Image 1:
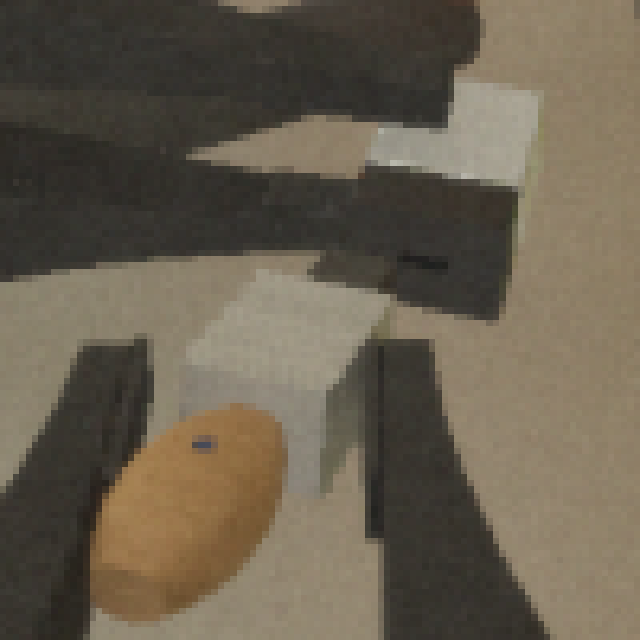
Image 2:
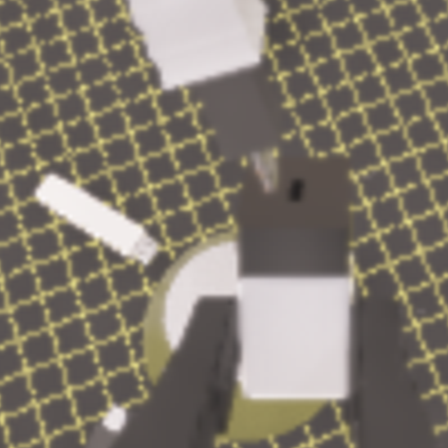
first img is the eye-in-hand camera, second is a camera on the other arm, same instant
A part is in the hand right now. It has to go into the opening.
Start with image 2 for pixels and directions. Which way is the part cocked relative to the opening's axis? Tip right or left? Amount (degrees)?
18° right
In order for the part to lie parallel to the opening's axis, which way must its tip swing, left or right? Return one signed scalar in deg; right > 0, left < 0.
-18
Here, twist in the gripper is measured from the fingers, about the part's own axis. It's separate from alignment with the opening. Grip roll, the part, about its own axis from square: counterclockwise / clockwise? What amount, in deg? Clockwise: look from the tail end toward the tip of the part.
Unclear from this view: somewhere between 9° clockwise and 22° counterclockwise. A closer look or another angle would help.
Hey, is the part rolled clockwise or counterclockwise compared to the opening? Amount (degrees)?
Hard to tell from this view: somewhere between 21° clockwise and 10° counterclockwise. I'd look again from closer, or from another side.
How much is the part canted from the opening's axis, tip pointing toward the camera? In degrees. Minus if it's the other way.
-2
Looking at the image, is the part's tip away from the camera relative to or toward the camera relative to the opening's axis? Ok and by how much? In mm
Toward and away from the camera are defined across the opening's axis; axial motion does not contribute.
4.6 mm toward
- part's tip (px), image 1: [377, 260]
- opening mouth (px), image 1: [424, 262]
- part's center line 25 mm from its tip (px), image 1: [309, 350]
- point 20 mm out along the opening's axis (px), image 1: [384, 377]
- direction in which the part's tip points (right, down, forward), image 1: [0.28, -0.24, 0.93]
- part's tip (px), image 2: [272, 180]
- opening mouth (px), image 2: [296, 190]
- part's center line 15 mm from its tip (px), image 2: [233, 87]
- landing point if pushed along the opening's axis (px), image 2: [273, 208]
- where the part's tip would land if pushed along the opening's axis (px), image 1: [385, 237]
